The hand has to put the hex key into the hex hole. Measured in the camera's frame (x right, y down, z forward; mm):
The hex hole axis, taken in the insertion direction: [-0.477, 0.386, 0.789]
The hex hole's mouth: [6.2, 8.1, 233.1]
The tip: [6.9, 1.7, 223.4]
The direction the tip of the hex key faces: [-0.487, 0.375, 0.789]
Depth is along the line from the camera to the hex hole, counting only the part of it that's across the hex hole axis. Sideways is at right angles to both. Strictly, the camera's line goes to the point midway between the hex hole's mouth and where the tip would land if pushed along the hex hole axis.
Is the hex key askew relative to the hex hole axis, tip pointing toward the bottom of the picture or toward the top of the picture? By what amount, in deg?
up, 1 degree
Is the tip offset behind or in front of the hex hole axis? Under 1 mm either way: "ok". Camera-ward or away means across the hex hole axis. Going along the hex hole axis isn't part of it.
in front
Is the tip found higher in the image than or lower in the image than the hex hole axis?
higher
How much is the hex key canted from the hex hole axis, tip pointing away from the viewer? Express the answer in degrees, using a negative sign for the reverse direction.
0
